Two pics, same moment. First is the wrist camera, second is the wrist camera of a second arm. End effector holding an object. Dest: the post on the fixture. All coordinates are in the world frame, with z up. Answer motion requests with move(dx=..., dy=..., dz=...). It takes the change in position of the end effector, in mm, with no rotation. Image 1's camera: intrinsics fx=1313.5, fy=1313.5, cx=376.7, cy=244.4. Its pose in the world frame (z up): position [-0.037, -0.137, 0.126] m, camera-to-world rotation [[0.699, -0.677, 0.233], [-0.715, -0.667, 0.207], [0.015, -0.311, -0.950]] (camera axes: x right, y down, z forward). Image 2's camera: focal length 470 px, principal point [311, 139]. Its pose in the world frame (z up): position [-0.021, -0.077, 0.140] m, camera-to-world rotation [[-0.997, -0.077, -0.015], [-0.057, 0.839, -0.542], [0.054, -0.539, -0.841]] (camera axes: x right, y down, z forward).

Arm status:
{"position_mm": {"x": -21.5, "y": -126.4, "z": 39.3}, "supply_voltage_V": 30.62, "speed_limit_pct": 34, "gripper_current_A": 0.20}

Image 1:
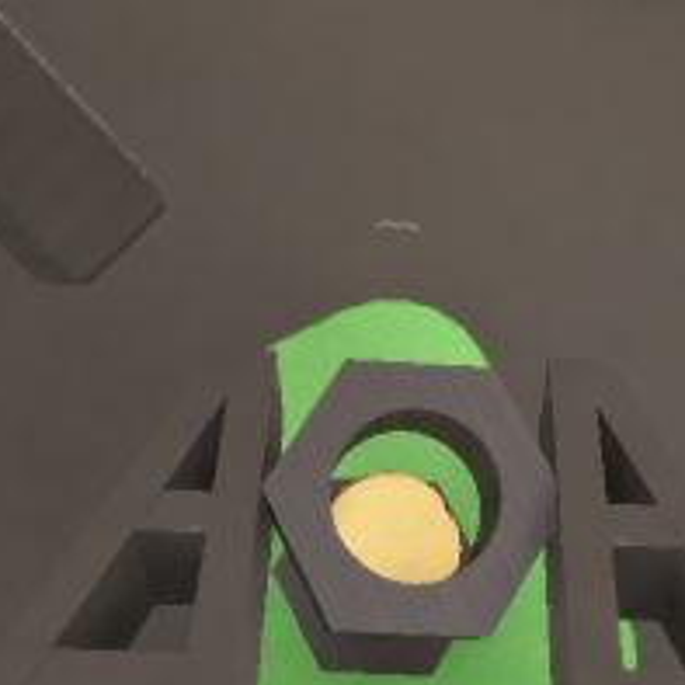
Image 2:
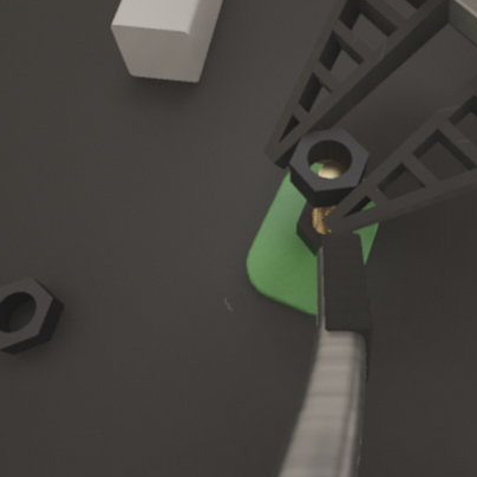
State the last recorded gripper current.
0.20 A
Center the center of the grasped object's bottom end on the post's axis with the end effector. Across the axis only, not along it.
move(dx=-2.3, dy=-0.9, dz=0.0)
